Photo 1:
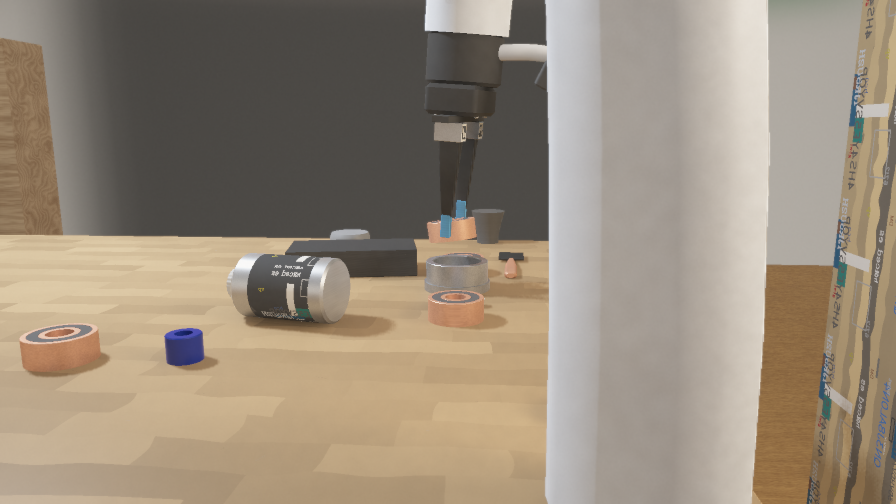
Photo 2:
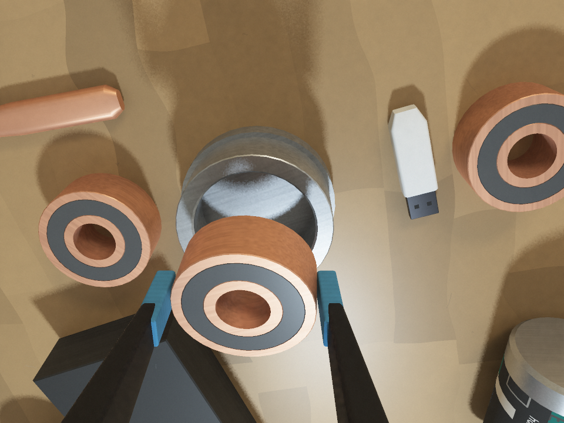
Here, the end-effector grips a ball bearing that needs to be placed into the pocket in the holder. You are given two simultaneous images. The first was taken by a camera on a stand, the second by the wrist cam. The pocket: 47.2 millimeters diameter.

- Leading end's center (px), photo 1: (453, 239)
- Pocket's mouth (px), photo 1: (457, 260)
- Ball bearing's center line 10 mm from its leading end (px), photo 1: (451, 229)
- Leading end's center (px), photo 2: (250, 269)
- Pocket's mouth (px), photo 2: (254, 229)
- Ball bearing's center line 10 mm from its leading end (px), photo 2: (246, 289)
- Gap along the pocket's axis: 20.9 mm
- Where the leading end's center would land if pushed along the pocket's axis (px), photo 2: (254, 239)
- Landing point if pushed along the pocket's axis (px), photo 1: (453, 260)
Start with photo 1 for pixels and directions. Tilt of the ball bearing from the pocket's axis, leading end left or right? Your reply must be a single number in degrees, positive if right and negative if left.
+7
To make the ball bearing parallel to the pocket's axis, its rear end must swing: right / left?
Right
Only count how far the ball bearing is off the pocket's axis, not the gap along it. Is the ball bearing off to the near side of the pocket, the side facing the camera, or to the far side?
far
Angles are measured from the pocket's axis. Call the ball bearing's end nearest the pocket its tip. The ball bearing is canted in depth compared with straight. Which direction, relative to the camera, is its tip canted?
Toward the camera
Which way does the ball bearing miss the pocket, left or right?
left
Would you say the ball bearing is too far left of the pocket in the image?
Yes
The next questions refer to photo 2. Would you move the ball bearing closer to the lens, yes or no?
Yes
